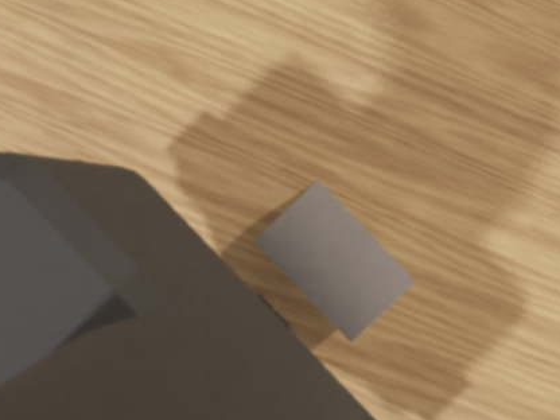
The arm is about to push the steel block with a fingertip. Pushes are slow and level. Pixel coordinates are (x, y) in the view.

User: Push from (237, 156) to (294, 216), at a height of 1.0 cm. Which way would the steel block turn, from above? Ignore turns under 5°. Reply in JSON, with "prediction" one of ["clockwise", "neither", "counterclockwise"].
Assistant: {"prediction": "neither"}
